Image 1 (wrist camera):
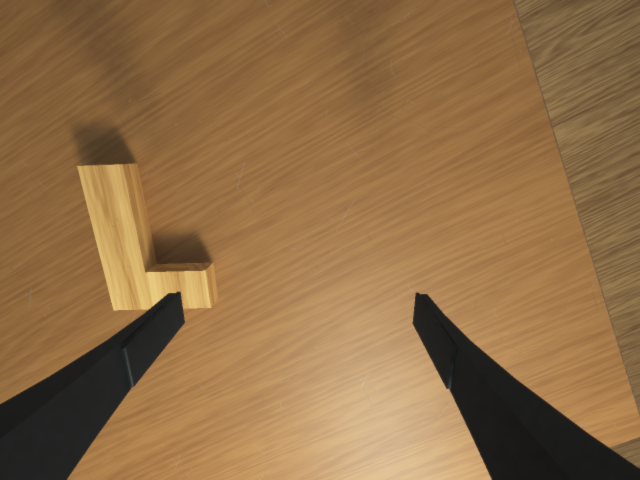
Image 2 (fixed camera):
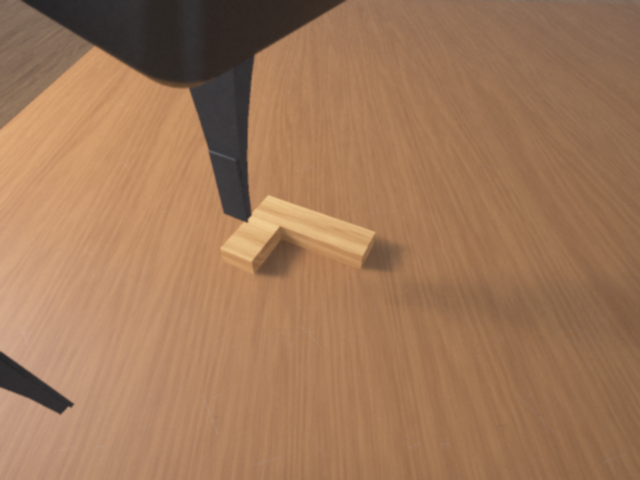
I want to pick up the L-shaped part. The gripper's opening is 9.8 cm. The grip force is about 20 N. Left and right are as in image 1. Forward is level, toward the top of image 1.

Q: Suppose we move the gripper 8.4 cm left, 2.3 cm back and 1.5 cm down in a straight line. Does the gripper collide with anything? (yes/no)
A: no
